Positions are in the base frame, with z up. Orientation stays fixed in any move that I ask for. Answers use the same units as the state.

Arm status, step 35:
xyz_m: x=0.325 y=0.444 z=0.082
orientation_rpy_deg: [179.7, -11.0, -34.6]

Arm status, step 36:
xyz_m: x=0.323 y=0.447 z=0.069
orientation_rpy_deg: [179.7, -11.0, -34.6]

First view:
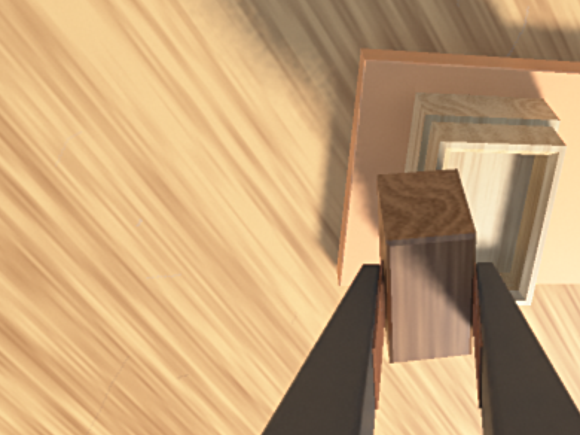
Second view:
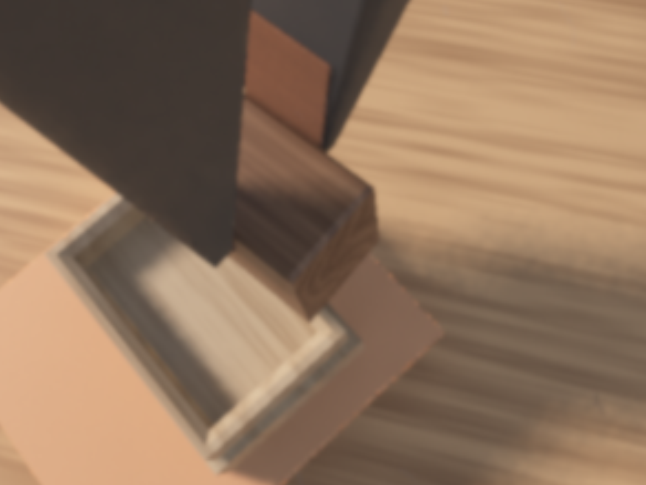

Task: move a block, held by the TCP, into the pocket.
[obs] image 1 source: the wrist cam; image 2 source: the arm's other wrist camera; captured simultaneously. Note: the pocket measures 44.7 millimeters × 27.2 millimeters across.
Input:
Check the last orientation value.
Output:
[179.7, -11.0, -34.6]
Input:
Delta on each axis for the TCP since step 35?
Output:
x=-0.002 y=0.003 z=-0.013
